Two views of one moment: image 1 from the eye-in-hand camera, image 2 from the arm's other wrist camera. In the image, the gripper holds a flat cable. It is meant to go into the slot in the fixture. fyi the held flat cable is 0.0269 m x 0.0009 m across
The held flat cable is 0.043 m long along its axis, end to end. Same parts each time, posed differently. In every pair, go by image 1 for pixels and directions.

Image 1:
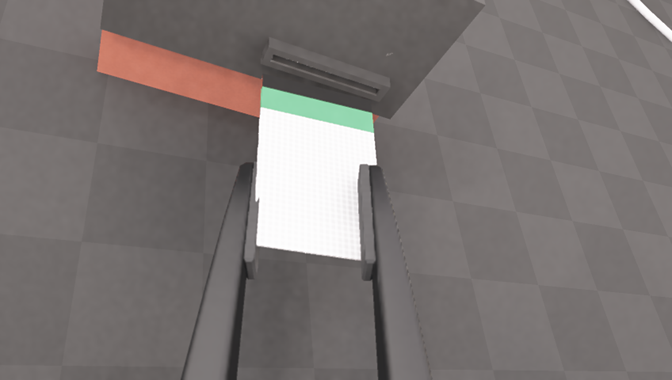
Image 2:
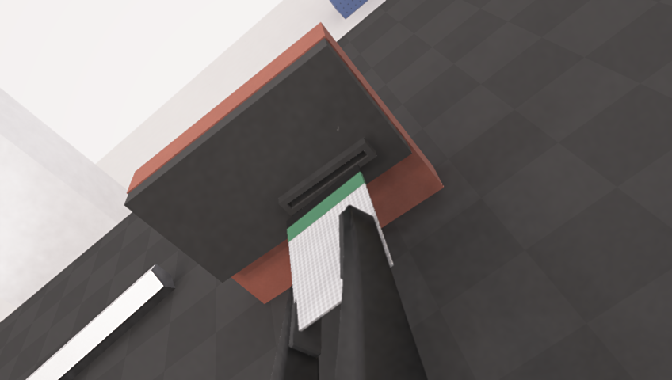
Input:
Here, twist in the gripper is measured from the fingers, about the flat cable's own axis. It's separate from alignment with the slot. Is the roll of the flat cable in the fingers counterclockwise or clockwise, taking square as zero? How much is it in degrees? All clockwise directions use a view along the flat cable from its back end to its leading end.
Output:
clockwise, 19.1°

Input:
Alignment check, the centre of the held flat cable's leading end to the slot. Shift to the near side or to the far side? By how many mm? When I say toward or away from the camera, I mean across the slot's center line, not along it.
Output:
far side, 0.9 mm

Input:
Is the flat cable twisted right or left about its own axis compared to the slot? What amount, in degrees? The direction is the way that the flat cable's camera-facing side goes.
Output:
left, 3.1°

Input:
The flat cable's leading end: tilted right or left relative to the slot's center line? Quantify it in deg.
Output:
left, 1.6°

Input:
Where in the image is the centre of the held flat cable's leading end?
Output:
(318, 88)

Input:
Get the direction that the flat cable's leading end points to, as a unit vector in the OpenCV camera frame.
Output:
[-0.03, -0.85, 0.53]

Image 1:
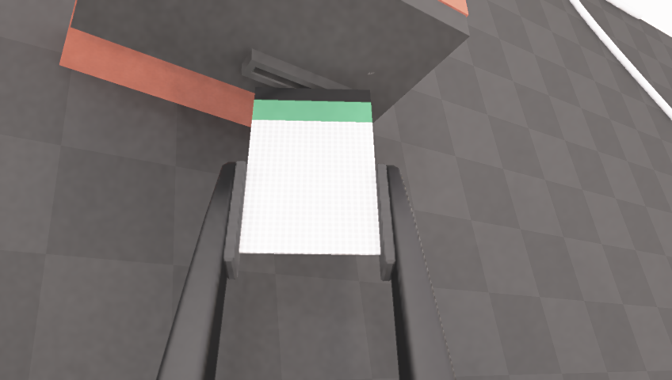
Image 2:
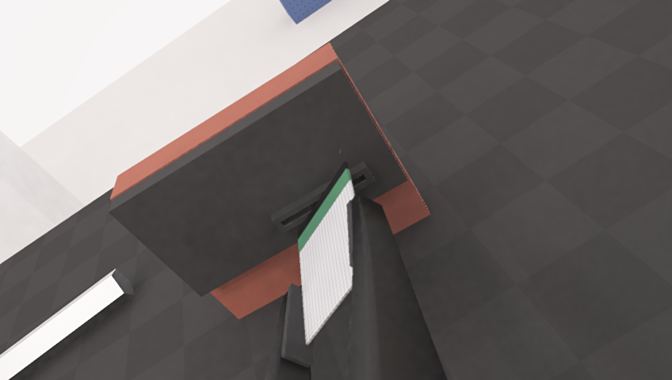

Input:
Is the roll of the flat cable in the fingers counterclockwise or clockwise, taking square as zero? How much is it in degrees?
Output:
0.0°

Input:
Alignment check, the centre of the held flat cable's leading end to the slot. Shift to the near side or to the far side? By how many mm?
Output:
far side, 1.5 mm

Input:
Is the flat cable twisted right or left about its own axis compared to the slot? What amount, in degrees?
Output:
left, 29.4°

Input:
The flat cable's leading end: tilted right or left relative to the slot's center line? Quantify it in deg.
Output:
right, 1.1°

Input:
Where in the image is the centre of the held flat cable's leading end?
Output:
(312, 89)

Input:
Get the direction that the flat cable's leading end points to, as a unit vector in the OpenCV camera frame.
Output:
[0.00, -0.84, 0.55]

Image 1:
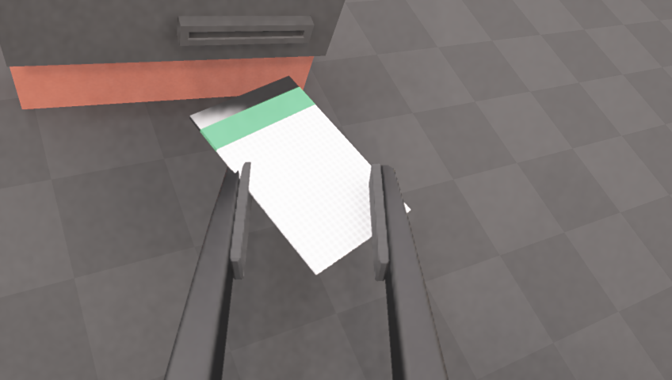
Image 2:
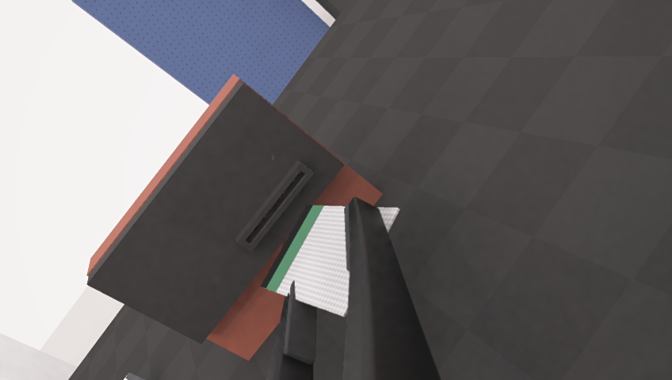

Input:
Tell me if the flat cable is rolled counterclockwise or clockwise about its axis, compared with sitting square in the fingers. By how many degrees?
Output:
clockwise, 17.2°

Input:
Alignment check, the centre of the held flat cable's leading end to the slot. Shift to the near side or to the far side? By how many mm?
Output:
near side, 1.2 mm

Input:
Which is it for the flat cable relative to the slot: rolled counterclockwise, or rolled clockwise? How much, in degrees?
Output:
clockwise, 0.1°

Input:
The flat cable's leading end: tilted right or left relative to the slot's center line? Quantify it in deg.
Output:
left, 20.2°

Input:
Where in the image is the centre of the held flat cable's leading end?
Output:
(242, 95)

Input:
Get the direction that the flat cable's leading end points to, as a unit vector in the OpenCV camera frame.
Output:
[-0.63, -0.73, 0.27]

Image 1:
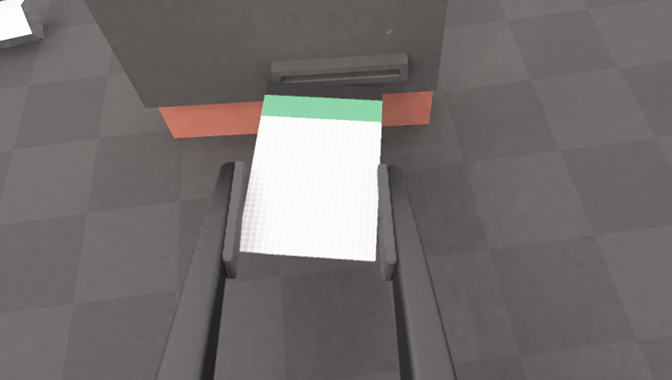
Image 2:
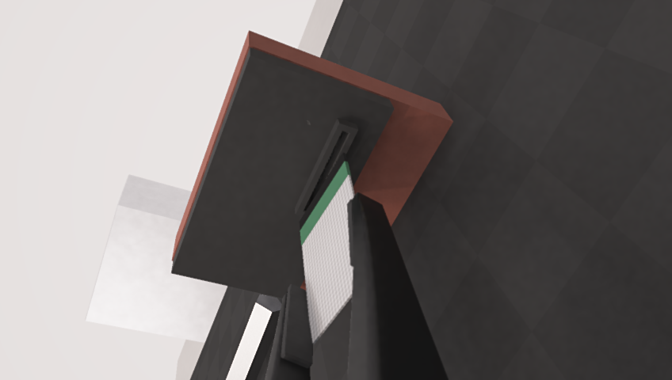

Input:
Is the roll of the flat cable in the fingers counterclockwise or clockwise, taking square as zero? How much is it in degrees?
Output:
counterclockwise, 3.5°

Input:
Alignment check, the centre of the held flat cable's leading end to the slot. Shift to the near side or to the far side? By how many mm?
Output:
near side, 0.1 mm

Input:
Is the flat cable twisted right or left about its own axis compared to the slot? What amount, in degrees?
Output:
right, 3.5°

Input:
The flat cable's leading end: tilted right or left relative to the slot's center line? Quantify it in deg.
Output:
right, 5.2°

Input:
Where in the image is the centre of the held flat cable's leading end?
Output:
(324, 85)

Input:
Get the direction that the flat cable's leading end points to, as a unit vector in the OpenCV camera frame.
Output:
[0.08, -0.87, 0.49]
